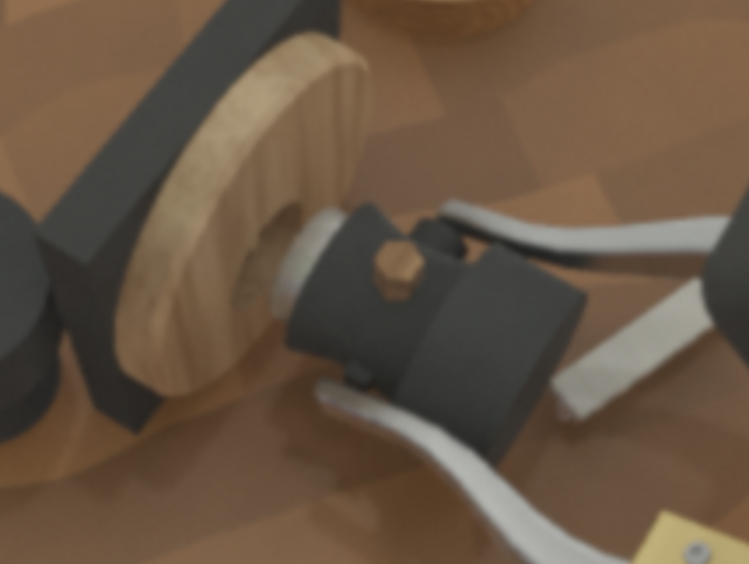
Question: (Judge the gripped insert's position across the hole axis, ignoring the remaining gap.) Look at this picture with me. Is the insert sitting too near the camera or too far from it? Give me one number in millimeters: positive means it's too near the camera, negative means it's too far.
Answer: +5.8 mm
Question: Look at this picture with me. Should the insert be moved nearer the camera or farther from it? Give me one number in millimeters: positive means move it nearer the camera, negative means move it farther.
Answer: -5.8 mm
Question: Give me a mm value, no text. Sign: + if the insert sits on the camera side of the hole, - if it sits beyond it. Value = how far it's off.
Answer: 5.8
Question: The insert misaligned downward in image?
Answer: No
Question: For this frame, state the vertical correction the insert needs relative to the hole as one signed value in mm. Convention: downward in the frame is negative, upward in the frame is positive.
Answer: -2.6 mm
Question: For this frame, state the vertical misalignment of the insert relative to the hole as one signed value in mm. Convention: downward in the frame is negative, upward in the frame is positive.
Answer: +2.6 mm
